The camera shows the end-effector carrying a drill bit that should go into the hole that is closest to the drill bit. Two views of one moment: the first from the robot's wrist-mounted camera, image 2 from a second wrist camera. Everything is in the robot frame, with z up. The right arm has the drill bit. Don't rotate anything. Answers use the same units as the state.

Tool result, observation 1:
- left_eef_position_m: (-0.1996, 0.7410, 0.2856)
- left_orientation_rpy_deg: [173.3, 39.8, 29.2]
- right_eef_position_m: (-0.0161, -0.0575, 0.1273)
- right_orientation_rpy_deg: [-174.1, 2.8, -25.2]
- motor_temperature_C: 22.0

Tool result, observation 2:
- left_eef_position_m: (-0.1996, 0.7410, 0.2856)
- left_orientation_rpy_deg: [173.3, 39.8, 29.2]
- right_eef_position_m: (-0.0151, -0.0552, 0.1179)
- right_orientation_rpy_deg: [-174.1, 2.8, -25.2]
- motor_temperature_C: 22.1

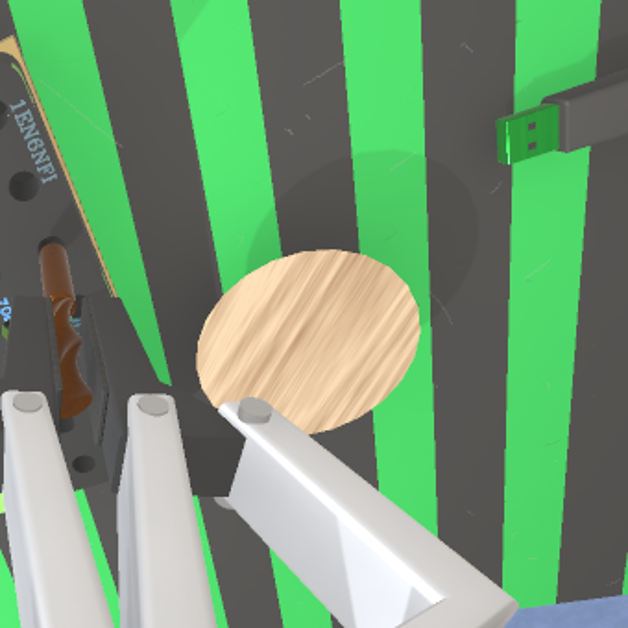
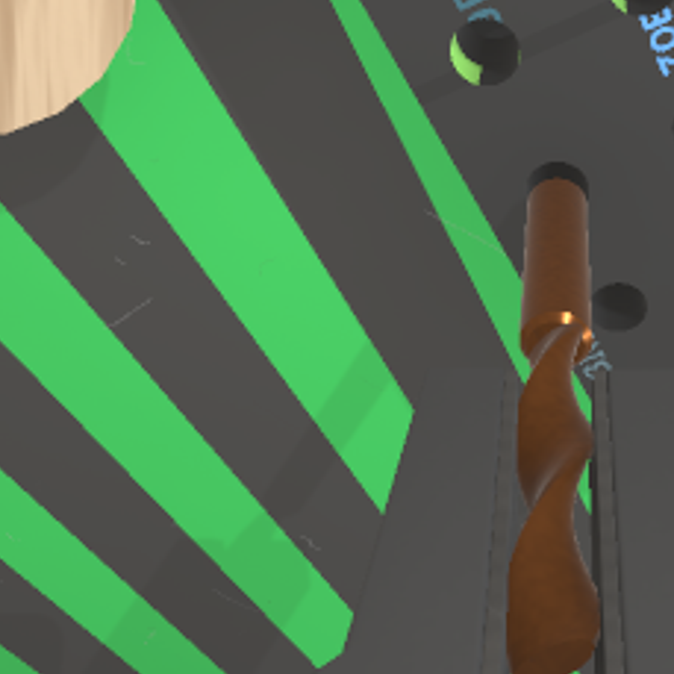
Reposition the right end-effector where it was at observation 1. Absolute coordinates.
(-0.0161, -0.0575, 0.1273)
